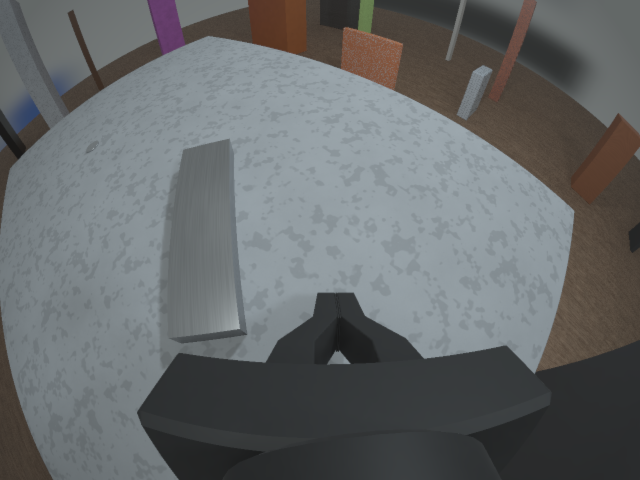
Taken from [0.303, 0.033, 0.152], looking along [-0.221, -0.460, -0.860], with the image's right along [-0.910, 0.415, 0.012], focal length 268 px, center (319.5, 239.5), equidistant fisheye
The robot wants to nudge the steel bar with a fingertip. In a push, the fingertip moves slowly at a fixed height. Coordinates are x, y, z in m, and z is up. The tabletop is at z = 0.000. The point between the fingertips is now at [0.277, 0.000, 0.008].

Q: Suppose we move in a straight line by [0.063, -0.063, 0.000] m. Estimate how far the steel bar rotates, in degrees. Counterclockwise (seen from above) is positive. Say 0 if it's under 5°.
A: -23

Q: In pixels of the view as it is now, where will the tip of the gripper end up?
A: [202, 256]
